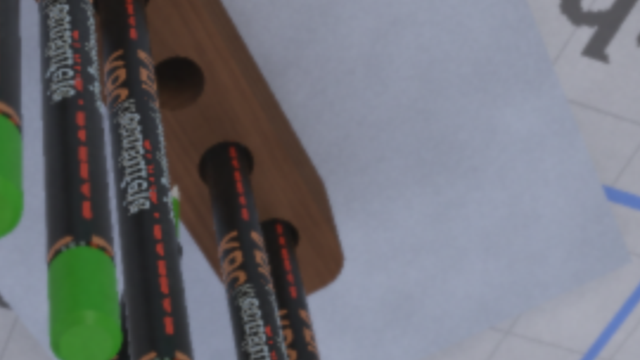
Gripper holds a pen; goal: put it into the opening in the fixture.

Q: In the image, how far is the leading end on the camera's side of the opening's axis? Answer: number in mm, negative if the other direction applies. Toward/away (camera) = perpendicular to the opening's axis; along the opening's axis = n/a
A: -7
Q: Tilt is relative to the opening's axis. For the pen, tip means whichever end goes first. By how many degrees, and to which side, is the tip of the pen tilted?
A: 14° to the right
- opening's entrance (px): [175, 83]
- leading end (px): [175, 187]
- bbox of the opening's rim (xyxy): [146, 56, 204, 110]
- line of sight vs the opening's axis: 29°
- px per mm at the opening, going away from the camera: 5.4
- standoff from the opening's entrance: 21 mm
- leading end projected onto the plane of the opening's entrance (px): [166, 121]
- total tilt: 14°
